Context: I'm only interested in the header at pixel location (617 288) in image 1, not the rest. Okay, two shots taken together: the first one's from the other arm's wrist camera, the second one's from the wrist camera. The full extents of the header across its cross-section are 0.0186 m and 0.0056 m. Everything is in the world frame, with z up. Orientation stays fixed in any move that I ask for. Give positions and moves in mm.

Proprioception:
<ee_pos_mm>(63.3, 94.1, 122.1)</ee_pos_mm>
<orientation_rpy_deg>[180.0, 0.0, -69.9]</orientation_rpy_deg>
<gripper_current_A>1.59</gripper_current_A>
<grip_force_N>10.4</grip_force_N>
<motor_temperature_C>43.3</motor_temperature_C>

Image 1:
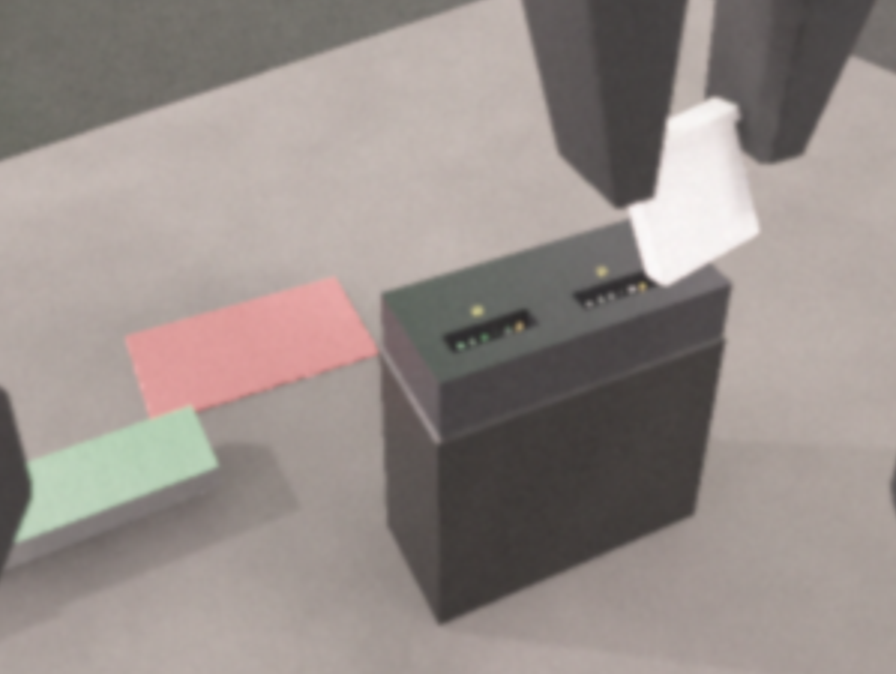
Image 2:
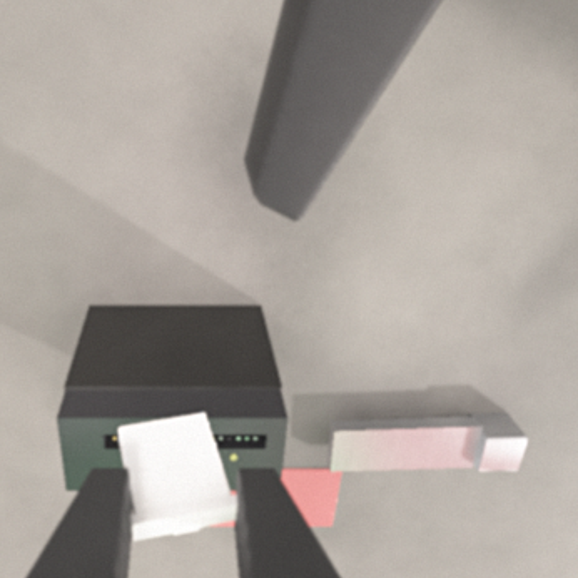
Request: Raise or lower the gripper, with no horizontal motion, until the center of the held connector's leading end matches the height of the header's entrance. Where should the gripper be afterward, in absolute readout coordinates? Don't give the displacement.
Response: (63.3, 94.1, 87.0)
